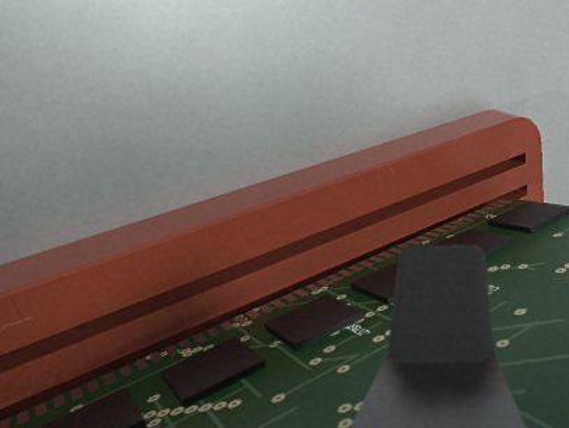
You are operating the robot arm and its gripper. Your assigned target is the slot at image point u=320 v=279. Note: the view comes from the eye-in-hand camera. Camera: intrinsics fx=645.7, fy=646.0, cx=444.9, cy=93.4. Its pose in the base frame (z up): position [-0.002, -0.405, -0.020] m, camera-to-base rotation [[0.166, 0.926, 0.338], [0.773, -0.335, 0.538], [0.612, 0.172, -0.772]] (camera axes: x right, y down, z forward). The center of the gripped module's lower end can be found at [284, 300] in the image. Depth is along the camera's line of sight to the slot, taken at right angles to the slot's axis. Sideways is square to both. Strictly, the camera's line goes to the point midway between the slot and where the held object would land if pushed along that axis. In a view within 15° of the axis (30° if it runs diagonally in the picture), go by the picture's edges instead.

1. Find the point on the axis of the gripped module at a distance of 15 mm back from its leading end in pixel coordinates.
[325, 322]

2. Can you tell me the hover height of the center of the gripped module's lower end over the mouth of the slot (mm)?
1.7

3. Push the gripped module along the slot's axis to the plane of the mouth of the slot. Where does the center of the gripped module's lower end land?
[280, 295]

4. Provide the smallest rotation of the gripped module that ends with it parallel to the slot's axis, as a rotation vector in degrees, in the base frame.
[2, 13, 0]

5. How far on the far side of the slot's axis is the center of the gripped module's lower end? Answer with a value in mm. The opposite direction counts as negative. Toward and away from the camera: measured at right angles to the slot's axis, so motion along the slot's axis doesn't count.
-3.8

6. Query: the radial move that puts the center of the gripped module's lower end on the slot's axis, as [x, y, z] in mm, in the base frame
[1.0, 7.1, 0.0]

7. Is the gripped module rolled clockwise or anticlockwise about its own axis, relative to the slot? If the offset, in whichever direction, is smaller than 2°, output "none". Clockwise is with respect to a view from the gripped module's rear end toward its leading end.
none

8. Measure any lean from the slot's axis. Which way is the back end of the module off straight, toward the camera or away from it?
Toward the camera, by 11.1°.

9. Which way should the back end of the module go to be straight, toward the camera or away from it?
Away from the camera, by 11.1°.

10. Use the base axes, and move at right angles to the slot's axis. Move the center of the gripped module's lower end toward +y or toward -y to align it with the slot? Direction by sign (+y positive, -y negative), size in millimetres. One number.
7.1

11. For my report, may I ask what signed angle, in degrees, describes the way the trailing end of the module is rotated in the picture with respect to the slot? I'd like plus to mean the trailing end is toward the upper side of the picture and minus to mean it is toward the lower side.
+6.9°

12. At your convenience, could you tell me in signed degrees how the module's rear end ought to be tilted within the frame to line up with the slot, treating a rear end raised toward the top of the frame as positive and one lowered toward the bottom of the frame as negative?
-6.9°
